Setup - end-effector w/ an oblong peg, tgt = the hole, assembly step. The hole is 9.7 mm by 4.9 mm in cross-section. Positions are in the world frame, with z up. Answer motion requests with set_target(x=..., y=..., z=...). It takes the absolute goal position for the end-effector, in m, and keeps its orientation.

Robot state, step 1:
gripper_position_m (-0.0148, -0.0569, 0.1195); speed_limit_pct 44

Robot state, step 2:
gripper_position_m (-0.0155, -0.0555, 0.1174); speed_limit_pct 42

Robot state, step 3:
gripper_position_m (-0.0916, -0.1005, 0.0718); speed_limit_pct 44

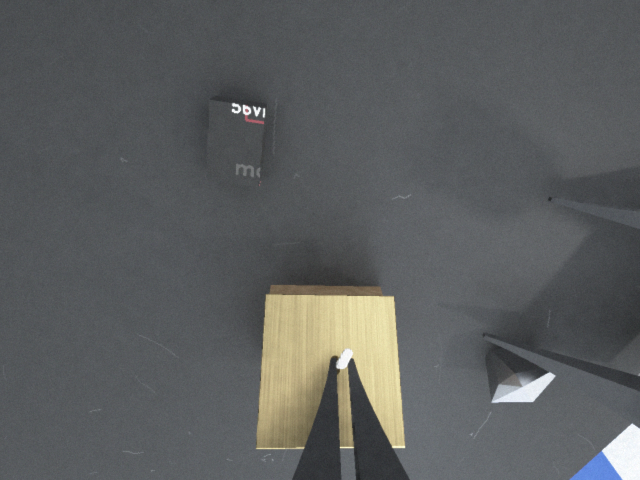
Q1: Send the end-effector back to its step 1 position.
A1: set_target(x=-0.0148, y=-0.0569, z=0.1195)
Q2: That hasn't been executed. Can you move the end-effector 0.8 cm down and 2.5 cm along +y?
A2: set_target(x=-0.0916, y=-0.0755, z=0.0638)
